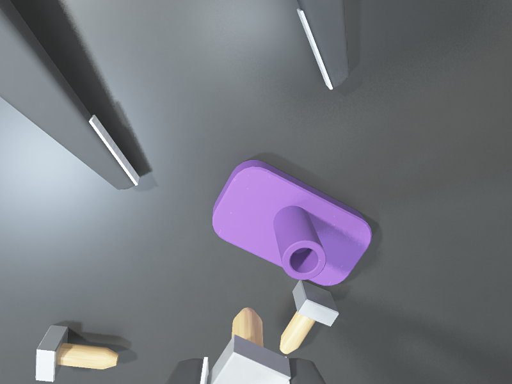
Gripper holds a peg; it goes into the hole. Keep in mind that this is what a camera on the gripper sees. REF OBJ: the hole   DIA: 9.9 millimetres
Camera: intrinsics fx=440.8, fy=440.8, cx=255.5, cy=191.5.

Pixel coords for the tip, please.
(247, 313)

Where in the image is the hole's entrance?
(304, 261)

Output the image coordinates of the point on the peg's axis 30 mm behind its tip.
(246, 380)

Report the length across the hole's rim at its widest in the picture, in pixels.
29 px

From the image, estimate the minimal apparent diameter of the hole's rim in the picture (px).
25 px

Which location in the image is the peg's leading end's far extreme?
(249, 320)

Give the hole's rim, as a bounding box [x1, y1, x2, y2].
[290, 248, 318, 273]

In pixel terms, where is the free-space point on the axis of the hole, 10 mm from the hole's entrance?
(309, 276)

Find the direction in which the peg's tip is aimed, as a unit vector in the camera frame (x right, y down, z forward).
[-0.01, -0.33, 0.95]

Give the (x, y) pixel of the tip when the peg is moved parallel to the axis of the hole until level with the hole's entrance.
(246, 294)

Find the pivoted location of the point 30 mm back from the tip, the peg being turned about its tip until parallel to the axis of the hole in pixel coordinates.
(252, 382)

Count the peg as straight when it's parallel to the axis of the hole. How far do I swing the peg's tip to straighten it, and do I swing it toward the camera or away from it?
2°, toward the camera

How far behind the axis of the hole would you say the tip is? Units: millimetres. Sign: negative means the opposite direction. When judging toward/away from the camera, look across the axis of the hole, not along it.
9

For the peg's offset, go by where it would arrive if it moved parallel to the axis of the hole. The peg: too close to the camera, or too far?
Too far

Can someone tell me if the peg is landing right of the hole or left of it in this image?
It's landing left of it.

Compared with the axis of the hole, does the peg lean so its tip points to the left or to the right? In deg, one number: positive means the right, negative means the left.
3

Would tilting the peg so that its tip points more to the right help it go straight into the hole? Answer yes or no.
no
